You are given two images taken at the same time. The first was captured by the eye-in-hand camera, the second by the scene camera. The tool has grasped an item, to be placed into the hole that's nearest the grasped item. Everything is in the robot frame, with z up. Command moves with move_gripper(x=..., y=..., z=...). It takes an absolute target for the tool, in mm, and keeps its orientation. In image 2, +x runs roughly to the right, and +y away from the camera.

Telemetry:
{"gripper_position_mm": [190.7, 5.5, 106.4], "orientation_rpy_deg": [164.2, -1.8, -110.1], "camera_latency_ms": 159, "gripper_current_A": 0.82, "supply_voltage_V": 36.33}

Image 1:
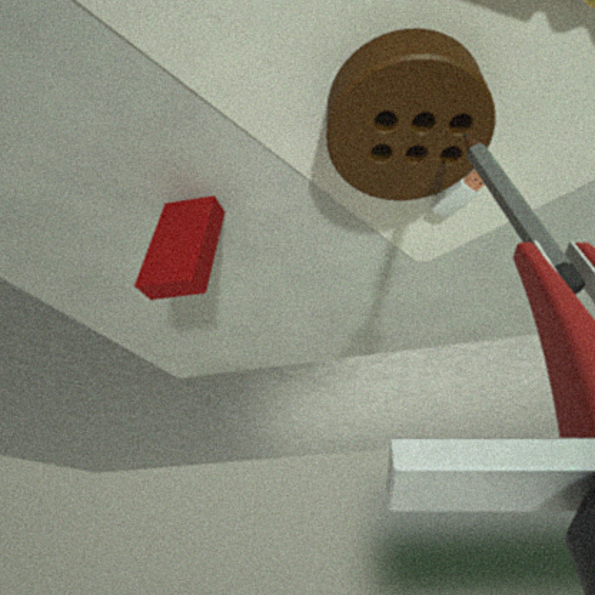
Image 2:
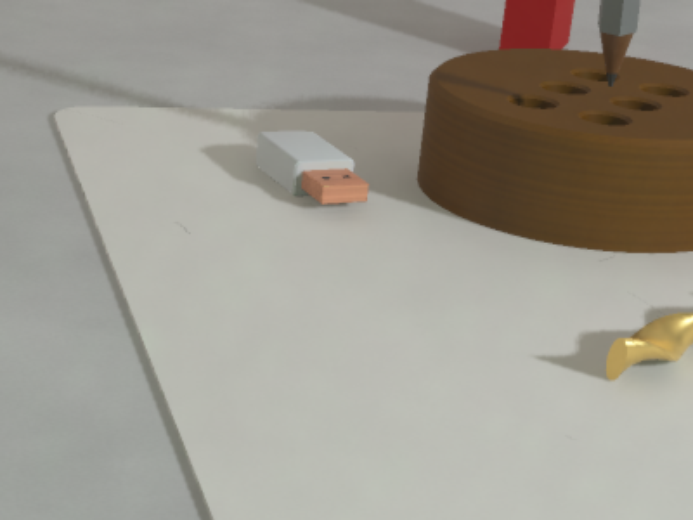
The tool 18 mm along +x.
move_gripper(x=208.7, y=5.5, z=106.4)
